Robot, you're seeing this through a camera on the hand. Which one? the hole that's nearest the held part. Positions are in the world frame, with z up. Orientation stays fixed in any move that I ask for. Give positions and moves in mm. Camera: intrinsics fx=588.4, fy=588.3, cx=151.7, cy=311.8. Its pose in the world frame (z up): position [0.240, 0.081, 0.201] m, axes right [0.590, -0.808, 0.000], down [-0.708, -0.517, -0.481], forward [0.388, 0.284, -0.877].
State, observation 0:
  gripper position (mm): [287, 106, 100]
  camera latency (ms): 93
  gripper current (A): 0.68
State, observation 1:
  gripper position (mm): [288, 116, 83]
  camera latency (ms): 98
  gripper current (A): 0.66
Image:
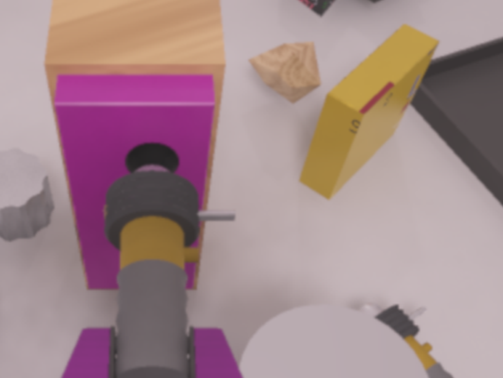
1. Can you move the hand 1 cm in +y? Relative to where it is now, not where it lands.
[0, 10, 0]

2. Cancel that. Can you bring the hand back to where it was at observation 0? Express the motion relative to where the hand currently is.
[-1, -10, 17]

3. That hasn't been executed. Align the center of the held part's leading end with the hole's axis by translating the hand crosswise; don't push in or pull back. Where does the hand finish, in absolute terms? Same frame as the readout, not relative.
[288, 116, 83]
